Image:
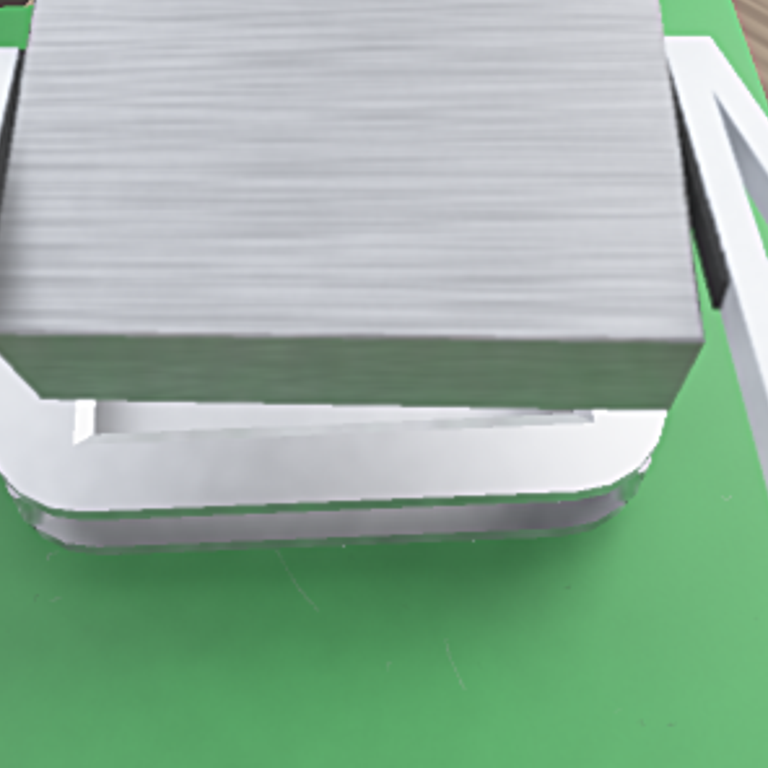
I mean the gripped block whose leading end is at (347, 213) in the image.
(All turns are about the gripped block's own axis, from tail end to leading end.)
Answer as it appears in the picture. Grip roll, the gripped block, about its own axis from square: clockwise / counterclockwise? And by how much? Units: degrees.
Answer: clockwise, 2°
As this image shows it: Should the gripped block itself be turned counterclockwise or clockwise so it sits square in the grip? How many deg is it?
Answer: counterclockwise, 2°
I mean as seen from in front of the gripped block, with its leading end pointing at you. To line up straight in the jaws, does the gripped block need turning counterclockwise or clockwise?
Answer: clockwise
